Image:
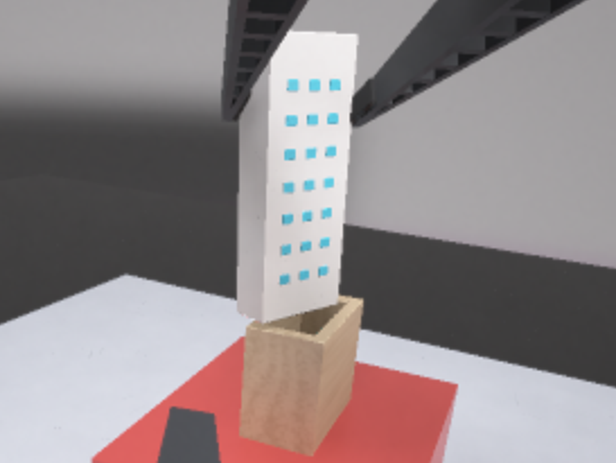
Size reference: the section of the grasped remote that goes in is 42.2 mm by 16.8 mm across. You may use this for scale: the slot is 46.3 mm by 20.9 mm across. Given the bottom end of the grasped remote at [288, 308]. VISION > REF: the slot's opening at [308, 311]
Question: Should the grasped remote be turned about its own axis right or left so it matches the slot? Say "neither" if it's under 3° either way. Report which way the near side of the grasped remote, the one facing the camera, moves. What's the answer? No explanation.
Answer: Right
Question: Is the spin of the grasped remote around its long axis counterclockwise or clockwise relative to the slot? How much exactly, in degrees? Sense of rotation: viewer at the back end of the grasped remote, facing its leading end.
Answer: Clockwise, 28°
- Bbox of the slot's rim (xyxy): [265, 292, 346, 334]
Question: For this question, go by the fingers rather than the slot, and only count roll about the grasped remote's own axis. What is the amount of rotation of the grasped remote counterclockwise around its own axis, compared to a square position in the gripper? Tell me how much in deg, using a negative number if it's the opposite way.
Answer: +26
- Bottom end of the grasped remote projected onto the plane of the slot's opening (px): [287, 314]
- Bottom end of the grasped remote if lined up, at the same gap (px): [309, 306]
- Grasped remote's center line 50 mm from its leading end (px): [293, 189]
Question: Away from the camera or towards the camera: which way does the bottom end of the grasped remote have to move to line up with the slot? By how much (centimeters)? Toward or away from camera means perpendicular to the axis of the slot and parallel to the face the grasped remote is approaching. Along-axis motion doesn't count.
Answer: Hard to tell from this view: probably between 0.40 cm towards and 0.80 cm away. A closer look or another angle would help.
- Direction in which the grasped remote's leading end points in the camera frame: [-0.01, 0.92, 0.38]
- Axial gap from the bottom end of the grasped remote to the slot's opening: 0.26 cm
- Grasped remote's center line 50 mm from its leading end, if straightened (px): [298, 190]
